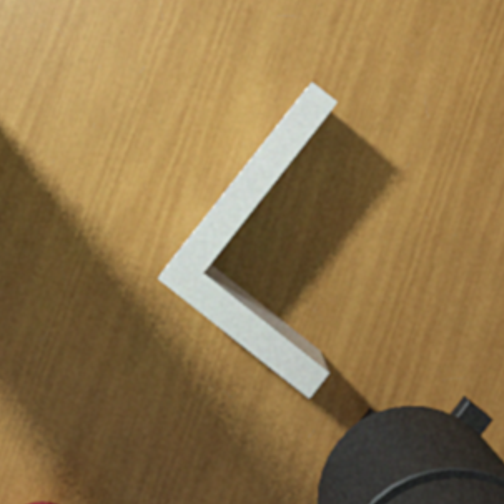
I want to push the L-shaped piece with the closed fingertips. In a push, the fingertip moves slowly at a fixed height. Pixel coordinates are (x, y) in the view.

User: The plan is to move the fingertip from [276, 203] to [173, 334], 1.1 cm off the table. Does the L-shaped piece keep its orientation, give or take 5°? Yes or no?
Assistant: Yes
